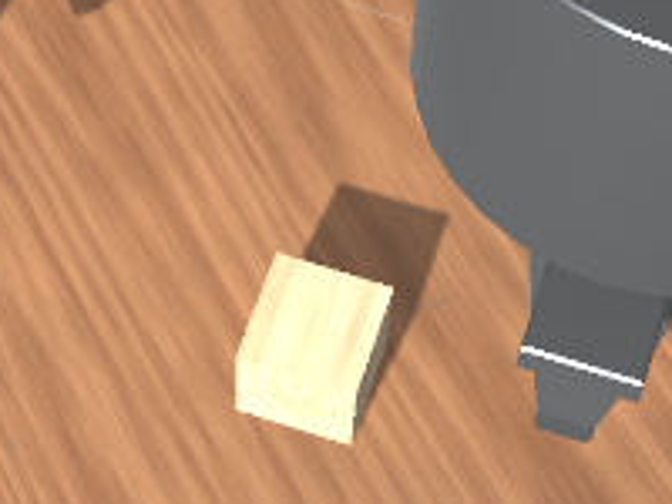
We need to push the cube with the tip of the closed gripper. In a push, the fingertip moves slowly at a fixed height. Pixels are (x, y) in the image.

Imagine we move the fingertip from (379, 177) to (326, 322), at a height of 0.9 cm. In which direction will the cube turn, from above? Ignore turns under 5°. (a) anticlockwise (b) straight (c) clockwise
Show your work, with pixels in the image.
In the image, it goes mostly down.
The center of mass is at (313, 349). Projected to the push's height, it's at (313, 356).
The push's line passes through the center of mass.
Pushing down, through the center of mass, slides it with almost no turn.
Answer: b
